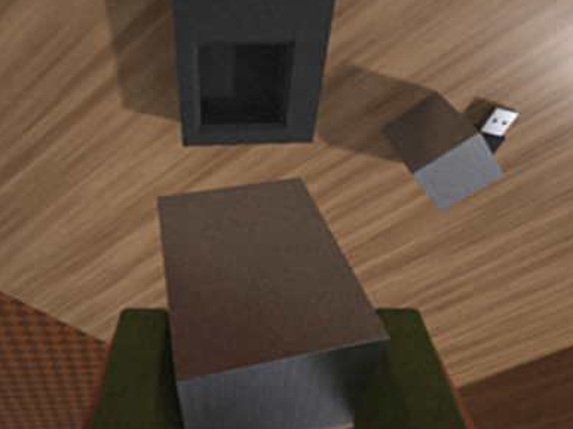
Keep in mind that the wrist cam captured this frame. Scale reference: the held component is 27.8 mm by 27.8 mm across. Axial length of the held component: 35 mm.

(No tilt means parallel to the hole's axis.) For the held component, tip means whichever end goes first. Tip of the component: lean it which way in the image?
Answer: Right

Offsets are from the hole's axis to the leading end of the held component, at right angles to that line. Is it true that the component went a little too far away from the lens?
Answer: No

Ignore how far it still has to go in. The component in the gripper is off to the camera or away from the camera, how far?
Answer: To the camera, 4 mm.

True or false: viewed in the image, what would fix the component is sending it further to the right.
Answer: True

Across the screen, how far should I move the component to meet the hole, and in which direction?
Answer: 9 mm to the right

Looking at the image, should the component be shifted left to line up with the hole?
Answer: No
